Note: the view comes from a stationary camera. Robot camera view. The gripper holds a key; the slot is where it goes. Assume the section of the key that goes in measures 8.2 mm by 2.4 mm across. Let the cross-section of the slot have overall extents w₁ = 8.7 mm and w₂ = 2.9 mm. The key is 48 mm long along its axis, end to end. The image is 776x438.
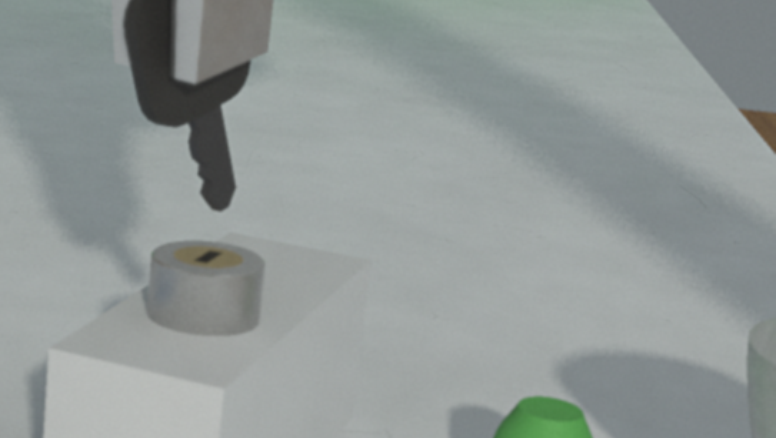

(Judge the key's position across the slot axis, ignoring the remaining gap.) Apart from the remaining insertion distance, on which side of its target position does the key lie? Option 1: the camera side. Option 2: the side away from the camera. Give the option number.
1
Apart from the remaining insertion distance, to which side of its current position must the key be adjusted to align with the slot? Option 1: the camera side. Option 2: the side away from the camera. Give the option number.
2
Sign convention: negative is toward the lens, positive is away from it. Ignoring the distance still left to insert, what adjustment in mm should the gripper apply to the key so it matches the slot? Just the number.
4
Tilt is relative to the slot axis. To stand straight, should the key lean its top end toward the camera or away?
away
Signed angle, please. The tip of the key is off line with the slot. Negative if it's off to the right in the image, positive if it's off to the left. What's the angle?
-15°
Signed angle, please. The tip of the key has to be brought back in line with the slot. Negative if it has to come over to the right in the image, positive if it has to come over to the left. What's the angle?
15°
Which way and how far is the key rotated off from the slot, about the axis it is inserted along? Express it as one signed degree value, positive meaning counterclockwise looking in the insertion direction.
-22°
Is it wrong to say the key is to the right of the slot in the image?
No
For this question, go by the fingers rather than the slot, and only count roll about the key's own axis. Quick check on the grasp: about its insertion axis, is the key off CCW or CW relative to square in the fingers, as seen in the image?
CW
